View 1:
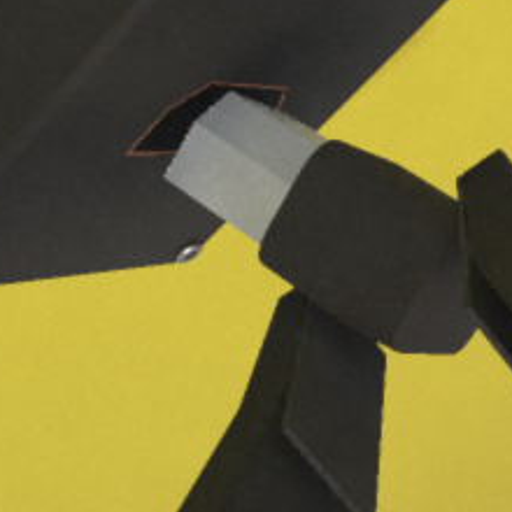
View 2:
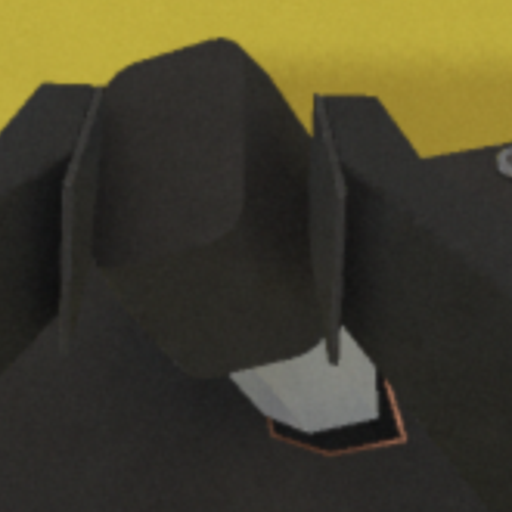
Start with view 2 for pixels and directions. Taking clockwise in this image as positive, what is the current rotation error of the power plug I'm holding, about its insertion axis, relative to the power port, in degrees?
+11°

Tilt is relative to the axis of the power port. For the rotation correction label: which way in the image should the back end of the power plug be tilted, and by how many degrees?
Right, 22°

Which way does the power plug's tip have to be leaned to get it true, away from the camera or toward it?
Toward

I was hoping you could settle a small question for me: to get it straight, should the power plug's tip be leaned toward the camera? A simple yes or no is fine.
Yes

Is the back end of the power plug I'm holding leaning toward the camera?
Yes.
